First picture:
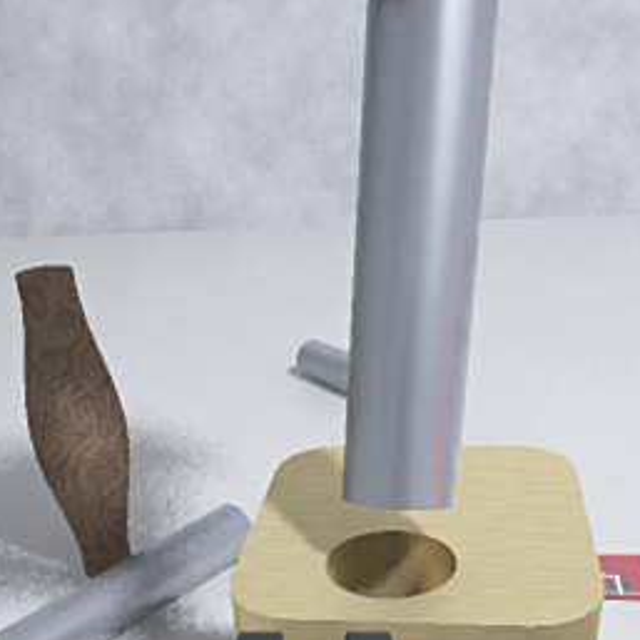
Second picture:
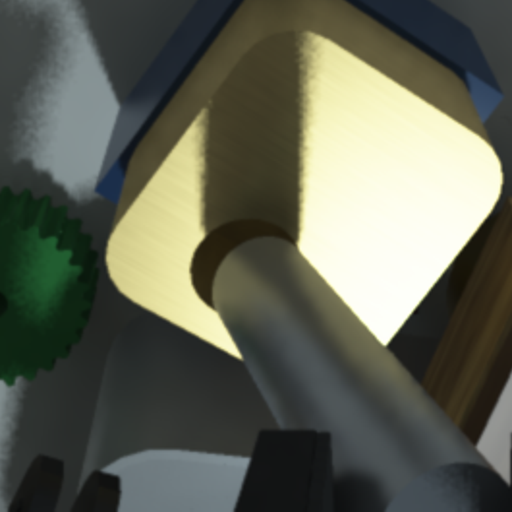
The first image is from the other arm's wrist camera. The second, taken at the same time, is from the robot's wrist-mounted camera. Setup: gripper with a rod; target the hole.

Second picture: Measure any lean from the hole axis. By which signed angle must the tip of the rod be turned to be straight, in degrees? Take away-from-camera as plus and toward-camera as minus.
-14°

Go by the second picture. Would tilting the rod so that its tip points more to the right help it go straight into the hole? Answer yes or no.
yes

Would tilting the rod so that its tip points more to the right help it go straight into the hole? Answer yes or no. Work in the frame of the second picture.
yes

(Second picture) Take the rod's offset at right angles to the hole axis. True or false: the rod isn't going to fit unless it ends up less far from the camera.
False

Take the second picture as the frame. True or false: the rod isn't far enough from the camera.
True

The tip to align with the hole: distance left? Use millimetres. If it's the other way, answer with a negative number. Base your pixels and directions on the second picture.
3.0

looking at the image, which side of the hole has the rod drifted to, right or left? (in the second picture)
right

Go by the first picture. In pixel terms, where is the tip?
[398, 500]

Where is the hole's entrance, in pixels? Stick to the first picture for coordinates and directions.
[390, 562]

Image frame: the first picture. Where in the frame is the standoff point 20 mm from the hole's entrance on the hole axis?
[387, 451]

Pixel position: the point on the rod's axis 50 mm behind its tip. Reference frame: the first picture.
[421, 167]

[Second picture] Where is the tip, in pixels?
[262, 286]

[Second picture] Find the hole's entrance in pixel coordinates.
[246, 269]

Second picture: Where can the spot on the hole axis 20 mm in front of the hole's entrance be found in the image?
[244, 330]

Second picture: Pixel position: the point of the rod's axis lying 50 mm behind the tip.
[340, 395]

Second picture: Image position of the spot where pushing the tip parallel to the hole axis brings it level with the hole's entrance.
[262, 258]

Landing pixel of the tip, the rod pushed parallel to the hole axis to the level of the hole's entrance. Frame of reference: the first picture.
[399, 552]

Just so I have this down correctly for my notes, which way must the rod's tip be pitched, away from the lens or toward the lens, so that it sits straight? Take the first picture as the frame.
Away

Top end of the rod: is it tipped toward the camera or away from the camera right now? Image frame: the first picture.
away

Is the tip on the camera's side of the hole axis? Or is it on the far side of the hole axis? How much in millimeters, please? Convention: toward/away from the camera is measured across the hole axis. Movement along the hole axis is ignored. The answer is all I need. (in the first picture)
Far side, 3.4 mm

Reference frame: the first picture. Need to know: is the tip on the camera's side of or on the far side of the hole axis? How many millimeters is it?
Far side, 3.4 mm

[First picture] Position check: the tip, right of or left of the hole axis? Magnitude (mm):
Right, 1.6 mm

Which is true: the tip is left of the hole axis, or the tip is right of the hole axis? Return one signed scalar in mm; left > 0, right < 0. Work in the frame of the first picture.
-1.6
